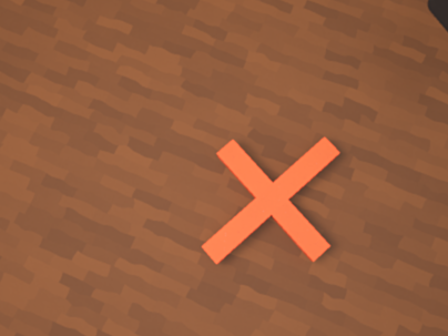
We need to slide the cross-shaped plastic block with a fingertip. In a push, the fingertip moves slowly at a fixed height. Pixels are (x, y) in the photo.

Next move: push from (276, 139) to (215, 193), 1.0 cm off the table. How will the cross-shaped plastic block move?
It slides, and turns counterclockwise by about 35° (seen from above).
